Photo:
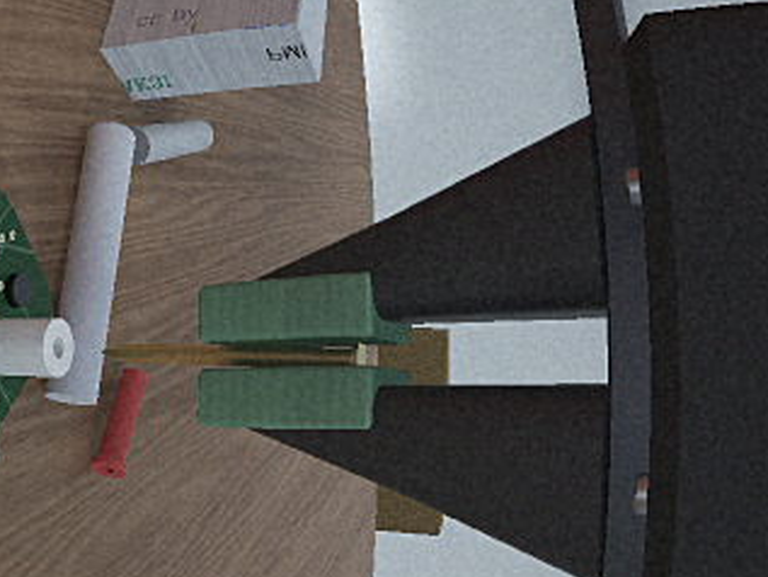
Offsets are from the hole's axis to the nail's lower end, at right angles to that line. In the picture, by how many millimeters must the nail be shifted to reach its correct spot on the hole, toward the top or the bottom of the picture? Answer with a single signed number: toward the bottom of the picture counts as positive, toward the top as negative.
-1 mm
